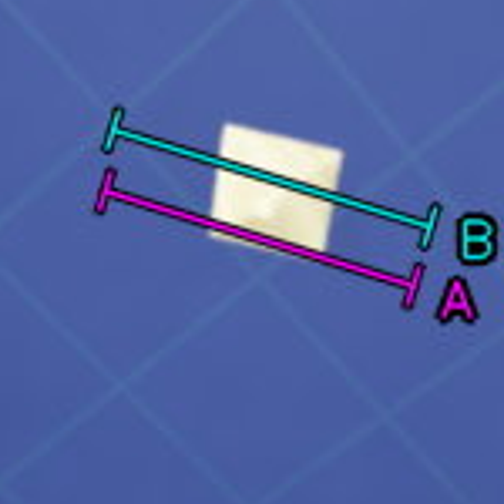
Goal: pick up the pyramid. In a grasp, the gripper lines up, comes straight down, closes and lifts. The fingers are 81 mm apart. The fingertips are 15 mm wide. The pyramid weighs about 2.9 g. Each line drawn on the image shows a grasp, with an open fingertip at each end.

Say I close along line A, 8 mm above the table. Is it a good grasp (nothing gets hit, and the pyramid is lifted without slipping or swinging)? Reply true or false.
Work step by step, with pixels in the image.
Open fingertips: (105, 191) and (413, 286)
Way in: clear.
The fingers overlap it by 6 mm from their tips.
They meet a corner or a slope.
That's too steep for friction to hold.
Answer: false
